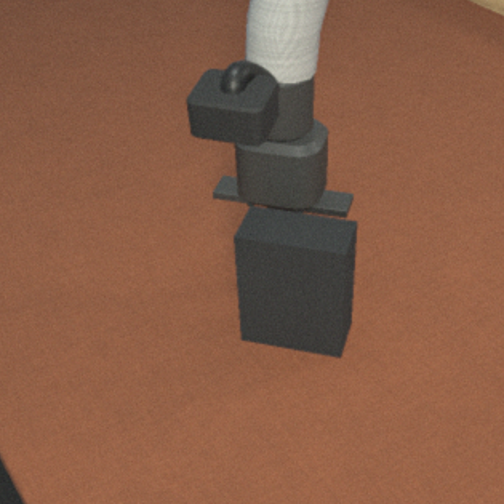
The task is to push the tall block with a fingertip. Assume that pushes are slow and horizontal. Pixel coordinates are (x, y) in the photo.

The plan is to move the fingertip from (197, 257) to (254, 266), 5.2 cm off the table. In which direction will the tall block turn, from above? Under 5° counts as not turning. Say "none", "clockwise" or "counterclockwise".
none
